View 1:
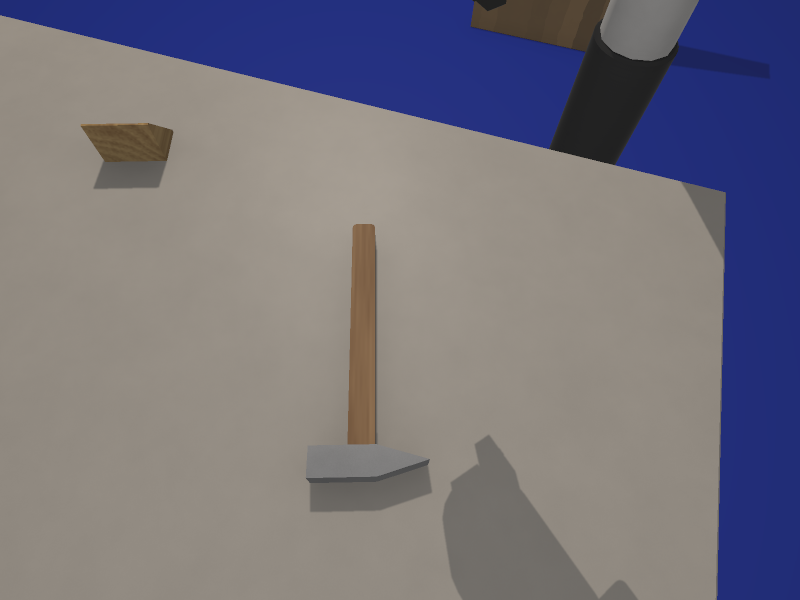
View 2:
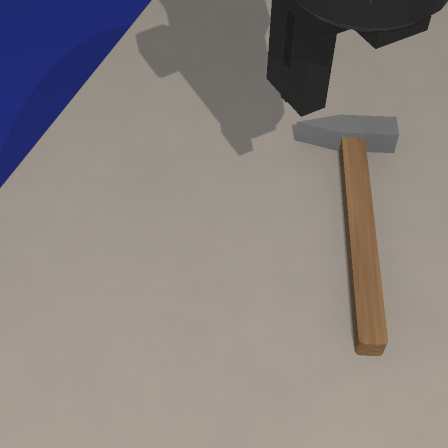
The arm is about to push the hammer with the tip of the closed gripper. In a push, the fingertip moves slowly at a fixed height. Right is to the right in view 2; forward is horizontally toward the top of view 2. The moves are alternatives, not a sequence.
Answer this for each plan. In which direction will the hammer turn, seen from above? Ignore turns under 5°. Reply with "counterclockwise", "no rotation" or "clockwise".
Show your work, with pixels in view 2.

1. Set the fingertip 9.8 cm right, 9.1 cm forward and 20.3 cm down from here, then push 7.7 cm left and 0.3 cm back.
Center of mass: (355, 145)
Path: (397, 227) to (291, 230)
Looking along the push, its line passes 8.2 cm left of the center of mass.
Pushing on the left turns it clockwise.
Answer: clockwise

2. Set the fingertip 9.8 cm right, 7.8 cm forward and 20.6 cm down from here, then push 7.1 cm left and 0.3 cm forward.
Center of mass: (355, 145)
Path: (399, 244) to (300, 240)
Looking along the push, its line passes 9.3 cm left of the center of mass.
Pushing on the left turns it clockwise.
Answer: clockwise
